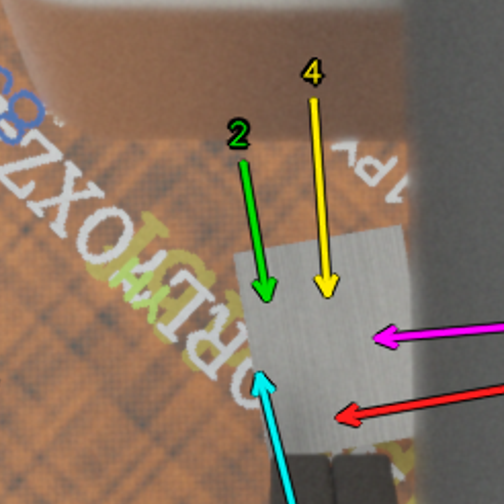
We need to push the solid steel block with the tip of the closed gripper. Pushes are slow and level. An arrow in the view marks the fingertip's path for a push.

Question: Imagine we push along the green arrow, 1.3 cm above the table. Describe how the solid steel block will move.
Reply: It slides, and turns counterclockwise by about 20° (seen from above).
